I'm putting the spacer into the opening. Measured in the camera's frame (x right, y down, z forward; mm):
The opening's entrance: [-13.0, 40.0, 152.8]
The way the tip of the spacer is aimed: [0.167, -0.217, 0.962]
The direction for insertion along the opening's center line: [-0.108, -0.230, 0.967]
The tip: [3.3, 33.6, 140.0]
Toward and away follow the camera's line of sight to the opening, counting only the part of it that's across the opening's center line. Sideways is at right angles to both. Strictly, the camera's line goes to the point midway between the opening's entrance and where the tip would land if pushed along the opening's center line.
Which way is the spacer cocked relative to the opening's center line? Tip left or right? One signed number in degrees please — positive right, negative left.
15.5
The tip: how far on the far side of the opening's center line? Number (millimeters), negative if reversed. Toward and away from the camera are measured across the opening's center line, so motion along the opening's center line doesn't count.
-7.0
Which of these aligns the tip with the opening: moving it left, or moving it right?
left
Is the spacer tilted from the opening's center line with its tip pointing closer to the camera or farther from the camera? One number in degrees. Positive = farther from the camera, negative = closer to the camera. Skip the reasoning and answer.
2.9
